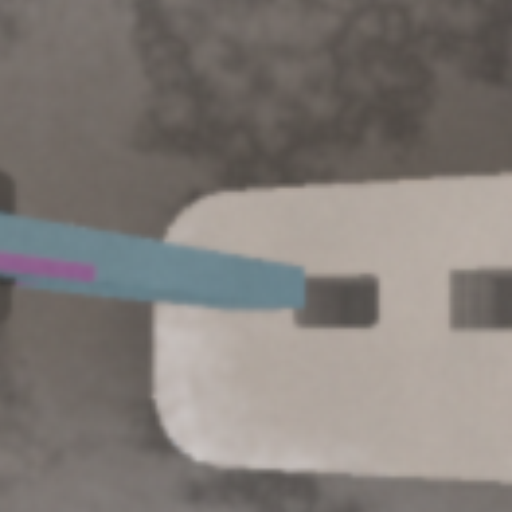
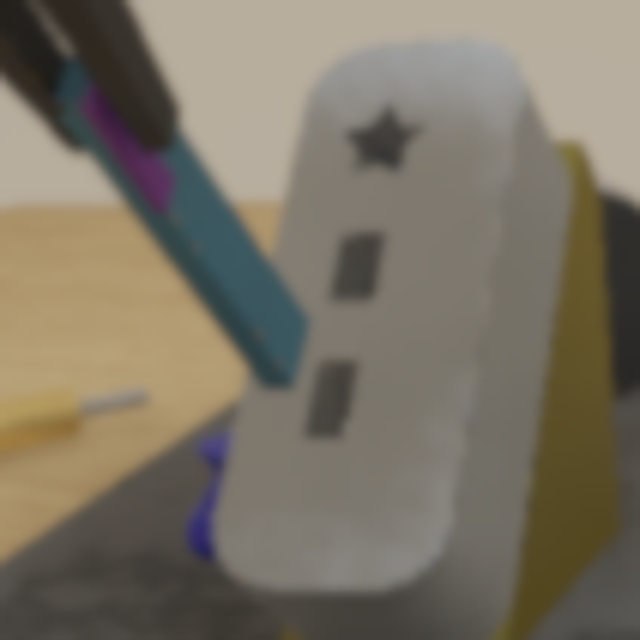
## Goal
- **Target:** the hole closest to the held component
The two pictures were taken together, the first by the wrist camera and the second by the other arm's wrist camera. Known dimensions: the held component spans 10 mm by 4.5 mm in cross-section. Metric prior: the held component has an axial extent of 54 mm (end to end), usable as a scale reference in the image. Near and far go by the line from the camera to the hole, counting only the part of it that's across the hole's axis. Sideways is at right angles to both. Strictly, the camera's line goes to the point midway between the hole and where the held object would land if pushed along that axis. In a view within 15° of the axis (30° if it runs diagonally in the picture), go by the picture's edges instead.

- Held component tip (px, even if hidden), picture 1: (265, 288)
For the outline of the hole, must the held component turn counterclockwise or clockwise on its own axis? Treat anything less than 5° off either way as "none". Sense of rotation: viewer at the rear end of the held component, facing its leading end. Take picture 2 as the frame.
none
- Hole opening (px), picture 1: (335, 301)
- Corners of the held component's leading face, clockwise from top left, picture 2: (283, 325), (308, 324), (293, 387), (267, 388)
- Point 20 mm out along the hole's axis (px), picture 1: (230, 289)
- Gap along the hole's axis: 12.7 mm
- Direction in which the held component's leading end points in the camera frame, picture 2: [0.29, 0.48, 0.83]
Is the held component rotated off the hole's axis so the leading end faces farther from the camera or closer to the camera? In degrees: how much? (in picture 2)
Closer, 3°
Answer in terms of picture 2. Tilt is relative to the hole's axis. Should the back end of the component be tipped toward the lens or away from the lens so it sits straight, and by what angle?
Toward the lens, 3°
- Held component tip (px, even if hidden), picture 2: (288, 356)
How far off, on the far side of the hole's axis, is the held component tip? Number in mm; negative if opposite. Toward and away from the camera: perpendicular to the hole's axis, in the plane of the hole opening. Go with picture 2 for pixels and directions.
-0.1
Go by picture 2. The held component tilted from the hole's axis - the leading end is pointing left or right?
Left
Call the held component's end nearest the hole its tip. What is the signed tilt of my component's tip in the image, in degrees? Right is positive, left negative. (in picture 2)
-2°
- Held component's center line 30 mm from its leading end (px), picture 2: (183, 208)
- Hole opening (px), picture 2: (331, 398)
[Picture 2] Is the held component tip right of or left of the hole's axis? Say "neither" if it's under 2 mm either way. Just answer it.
neither
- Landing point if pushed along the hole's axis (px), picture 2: (326, 403)
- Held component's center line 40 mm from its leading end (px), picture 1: (18, 253)
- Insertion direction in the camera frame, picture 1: [0.50, 0.01, 0.87]
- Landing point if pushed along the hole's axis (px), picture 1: (330, 296)
